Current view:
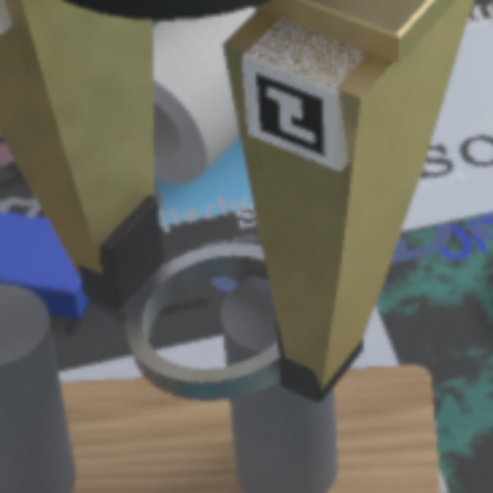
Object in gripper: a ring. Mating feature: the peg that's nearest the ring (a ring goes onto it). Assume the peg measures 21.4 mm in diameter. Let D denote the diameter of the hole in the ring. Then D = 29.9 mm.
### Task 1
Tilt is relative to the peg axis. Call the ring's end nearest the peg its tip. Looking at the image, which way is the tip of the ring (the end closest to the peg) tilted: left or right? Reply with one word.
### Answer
right
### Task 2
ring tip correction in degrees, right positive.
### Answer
-6.5
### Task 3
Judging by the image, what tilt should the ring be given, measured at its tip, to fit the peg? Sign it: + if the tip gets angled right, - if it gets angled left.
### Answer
-6.5°
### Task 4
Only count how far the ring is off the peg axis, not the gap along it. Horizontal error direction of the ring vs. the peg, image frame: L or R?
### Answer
L
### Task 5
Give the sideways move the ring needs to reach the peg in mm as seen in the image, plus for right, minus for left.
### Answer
+10.1 mm
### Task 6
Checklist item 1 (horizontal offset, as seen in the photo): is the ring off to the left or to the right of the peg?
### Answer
Left
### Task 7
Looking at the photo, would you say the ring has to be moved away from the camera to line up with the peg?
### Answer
Yes
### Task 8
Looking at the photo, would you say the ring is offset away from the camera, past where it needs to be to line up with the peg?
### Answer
No
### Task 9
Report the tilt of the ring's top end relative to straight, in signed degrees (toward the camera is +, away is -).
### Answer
-2.7°
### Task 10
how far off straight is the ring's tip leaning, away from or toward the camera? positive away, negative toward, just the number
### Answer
-2.7°
